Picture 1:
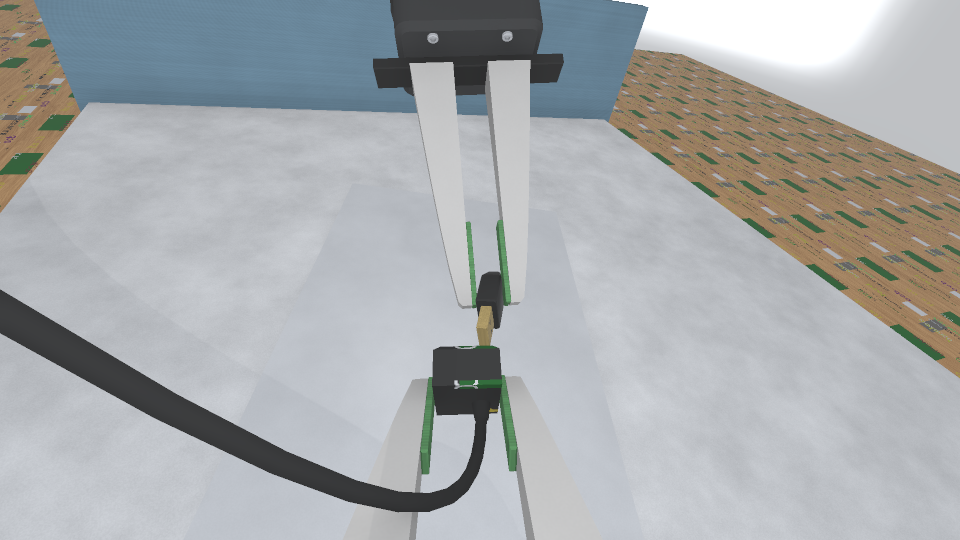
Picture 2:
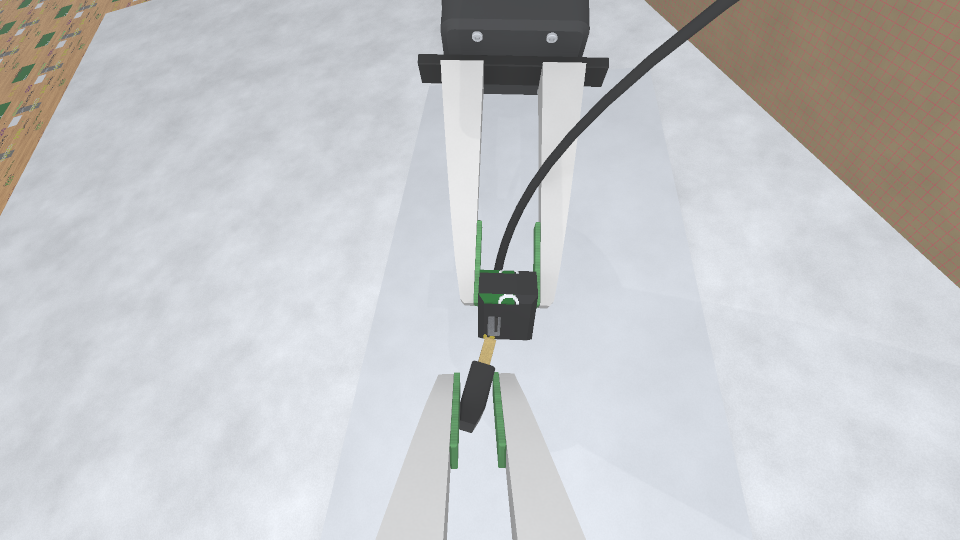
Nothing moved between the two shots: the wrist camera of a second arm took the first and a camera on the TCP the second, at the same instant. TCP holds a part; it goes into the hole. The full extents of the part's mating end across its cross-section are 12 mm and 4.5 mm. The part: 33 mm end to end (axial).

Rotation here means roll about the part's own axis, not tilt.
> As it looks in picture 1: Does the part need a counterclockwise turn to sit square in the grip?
no
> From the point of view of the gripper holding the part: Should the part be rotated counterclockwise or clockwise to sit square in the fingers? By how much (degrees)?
6.8° counterclockwise
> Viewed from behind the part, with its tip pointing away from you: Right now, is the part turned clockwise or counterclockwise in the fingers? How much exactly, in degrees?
6.8° clockwise
